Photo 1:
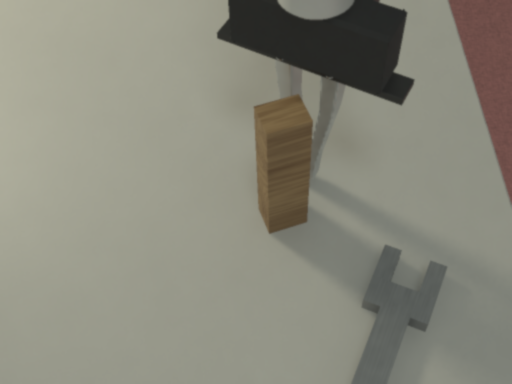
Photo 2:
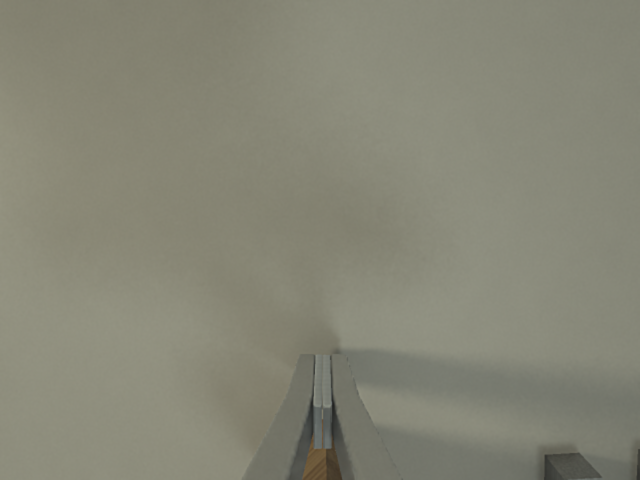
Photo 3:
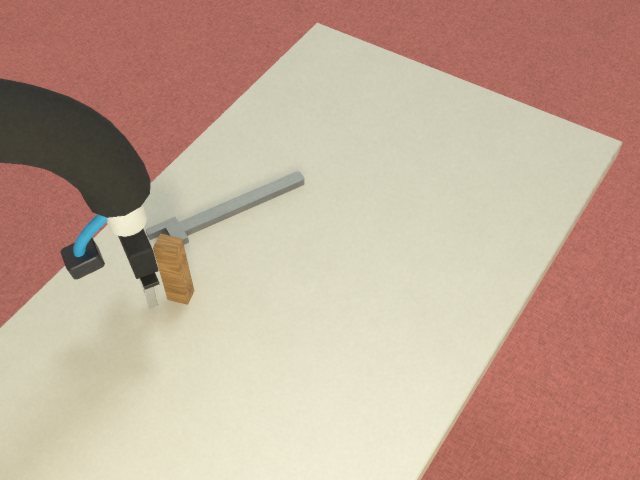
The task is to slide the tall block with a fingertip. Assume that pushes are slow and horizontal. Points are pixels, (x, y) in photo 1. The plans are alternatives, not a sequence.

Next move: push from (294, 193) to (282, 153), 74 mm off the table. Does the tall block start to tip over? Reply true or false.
true

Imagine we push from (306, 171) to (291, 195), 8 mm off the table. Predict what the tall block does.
It slides along with almost no turn.

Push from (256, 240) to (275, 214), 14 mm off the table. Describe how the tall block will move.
It slides along with almost no turn.
